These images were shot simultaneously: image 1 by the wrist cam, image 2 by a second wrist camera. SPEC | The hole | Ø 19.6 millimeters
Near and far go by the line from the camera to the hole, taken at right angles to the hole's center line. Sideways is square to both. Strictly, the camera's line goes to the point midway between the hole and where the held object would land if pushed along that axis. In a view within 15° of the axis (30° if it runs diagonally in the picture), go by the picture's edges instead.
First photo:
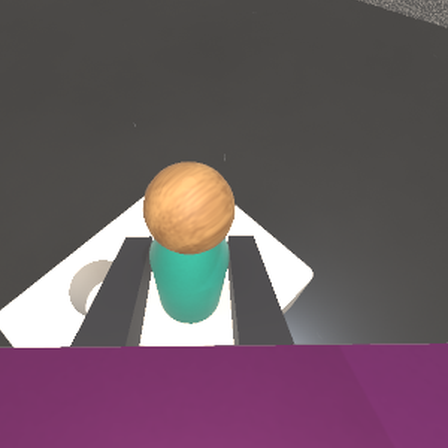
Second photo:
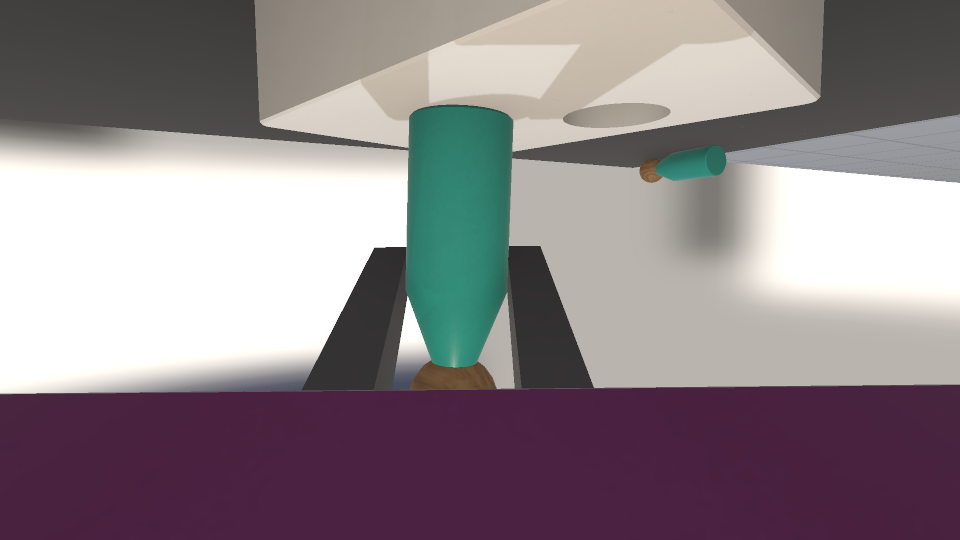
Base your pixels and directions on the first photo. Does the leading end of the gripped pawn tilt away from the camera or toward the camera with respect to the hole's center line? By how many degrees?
Away, 1 deg
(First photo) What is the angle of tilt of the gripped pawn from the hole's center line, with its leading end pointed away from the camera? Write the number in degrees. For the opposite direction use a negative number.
+1
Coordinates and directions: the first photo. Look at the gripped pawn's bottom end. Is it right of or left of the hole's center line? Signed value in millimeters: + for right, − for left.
+24.4
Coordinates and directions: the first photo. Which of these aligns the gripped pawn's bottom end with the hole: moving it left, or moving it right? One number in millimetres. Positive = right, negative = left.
-24.4
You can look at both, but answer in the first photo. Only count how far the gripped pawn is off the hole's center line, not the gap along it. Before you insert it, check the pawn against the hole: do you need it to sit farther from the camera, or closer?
Farther
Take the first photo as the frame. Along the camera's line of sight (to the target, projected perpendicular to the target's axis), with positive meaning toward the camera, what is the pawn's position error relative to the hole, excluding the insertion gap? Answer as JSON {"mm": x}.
{"mm": 15.9}
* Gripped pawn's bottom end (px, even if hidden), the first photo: [190, 294]
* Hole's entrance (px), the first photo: [99, 287]
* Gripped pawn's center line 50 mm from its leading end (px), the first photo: [189, 216]
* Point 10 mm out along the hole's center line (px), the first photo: [90, 277]
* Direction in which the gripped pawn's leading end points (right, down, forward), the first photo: [-0.04, 0.40, 0.92]
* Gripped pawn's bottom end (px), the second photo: [461, 117]
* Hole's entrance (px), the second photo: [615, 116]
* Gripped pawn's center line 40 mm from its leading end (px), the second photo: [455, 332]
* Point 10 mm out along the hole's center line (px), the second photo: [614, 170]
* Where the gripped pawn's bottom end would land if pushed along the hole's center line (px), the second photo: [461, 114]
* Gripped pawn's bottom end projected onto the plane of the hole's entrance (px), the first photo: [190, 294]
